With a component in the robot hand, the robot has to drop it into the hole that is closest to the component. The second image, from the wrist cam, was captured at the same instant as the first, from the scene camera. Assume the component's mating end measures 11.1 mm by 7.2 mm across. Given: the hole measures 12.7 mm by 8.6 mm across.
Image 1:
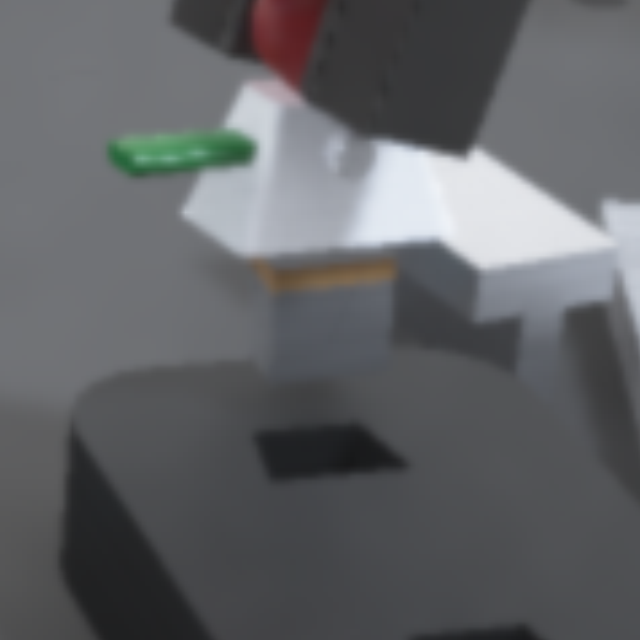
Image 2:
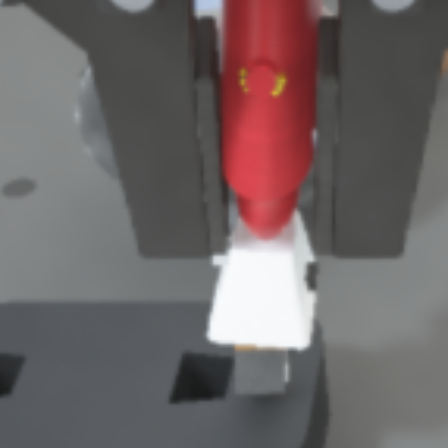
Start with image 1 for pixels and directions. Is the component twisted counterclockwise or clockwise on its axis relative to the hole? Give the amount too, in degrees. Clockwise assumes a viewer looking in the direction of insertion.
counterclockwise, 3°

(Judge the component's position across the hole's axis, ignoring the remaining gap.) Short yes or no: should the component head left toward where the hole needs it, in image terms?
No

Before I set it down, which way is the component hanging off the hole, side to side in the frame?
Left

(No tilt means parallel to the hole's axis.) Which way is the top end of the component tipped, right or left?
It's tipped left.

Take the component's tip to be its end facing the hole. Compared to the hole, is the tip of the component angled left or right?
Right.

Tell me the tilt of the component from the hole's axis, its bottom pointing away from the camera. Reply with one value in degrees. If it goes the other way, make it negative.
-7

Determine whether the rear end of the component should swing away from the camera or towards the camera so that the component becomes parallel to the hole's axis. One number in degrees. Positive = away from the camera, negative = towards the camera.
-7

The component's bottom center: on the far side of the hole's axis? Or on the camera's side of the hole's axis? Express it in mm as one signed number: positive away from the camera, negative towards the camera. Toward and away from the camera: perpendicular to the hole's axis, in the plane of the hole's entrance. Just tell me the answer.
10.1

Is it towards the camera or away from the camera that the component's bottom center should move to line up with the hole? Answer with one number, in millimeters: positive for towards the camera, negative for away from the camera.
10.1

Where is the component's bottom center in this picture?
(311, 365)

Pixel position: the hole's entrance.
(324, 451)

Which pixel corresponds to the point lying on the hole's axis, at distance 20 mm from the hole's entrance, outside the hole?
(348, 230)

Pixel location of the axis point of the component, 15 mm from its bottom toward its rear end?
(318, 196)

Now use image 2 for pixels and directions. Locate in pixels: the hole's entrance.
(203, 377)

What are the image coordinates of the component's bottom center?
(262, 373)

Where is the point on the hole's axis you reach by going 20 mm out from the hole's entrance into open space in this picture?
(182, 264)

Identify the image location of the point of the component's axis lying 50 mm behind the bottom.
(271, 36)

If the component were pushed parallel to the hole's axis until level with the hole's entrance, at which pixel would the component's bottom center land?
(264, 388)

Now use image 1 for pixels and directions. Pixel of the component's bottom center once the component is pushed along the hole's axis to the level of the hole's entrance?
(308, 395)
